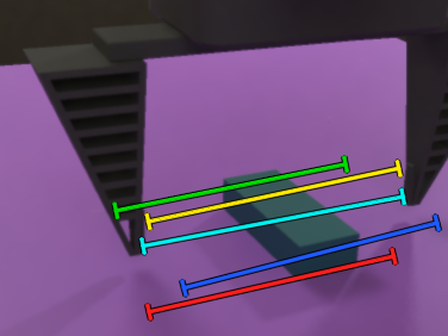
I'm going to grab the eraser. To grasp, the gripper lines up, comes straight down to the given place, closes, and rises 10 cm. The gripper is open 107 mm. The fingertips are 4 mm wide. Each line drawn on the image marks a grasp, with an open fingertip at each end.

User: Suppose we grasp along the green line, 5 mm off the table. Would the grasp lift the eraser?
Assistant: No.
